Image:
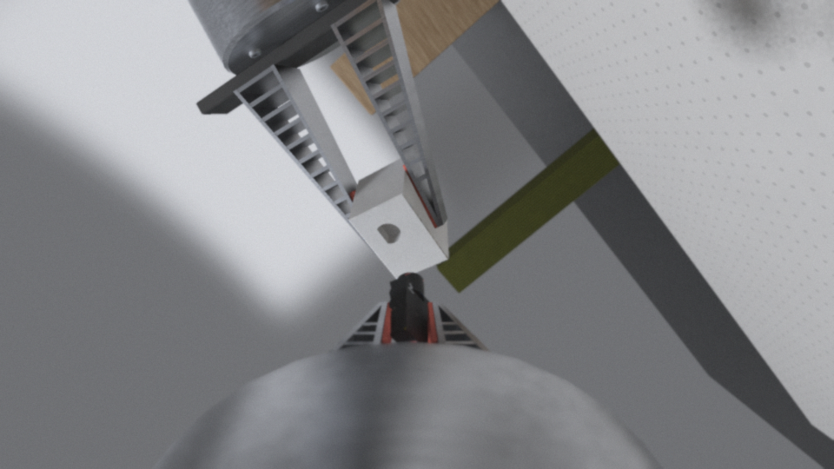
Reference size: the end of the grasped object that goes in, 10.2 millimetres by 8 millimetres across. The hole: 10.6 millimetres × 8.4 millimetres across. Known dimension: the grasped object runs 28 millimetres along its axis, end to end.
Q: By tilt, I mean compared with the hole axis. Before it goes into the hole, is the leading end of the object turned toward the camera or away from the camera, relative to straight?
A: toward
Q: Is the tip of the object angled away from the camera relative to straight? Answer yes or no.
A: no
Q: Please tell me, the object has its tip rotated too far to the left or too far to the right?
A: Too far to the left.
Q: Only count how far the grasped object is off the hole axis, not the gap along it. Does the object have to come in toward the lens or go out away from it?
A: out
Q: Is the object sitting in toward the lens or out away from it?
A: in
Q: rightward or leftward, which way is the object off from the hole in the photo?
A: rightward
